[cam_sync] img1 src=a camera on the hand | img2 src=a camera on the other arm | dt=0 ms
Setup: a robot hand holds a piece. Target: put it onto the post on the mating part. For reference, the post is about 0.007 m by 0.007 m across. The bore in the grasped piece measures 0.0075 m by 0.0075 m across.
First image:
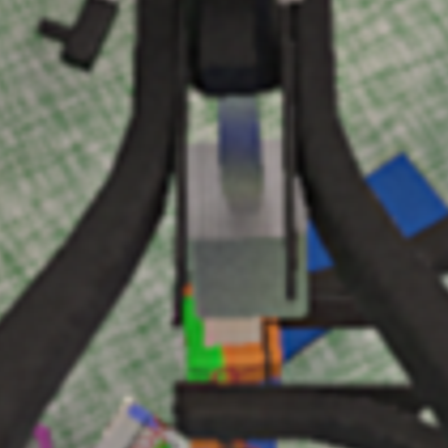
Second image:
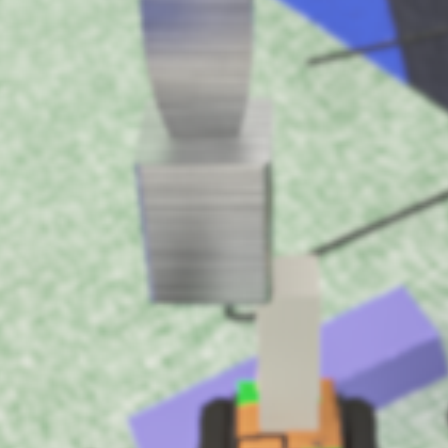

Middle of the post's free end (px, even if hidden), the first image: (230,229)
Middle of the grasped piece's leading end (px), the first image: (250,271)
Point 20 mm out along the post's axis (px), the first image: (229,125)
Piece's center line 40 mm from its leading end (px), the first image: (234,43)
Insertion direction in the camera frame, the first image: [-0.02, 0.64, 0.77]
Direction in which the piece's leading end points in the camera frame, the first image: [0.03, 0.63, 0.77]
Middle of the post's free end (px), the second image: (287,275)
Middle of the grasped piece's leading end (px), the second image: (214,269)
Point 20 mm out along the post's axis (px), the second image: (286,111)
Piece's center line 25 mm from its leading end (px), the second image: (200,44)
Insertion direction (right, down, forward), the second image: [0.00, 0.68, 0.74]
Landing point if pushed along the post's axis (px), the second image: (215,288)
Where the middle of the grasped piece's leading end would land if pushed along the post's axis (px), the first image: (250,283)
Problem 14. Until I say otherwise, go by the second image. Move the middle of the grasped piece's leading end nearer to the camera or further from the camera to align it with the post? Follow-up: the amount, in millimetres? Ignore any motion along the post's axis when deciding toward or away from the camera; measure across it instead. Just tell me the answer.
Further, 2 mm
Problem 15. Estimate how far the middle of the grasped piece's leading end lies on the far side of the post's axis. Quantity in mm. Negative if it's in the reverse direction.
-2
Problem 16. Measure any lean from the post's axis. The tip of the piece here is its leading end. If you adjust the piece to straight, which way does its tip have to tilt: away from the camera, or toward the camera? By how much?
Away from the camera, 2.6 degrees
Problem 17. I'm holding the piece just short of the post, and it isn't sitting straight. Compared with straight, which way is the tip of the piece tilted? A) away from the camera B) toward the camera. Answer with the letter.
B
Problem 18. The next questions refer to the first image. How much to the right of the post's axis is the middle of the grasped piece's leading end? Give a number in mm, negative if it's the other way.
2
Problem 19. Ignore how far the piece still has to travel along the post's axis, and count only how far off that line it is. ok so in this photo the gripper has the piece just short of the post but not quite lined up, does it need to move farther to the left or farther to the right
farther to the left
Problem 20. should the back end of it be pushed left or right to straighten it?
right
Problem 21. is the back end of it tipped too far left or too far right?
left
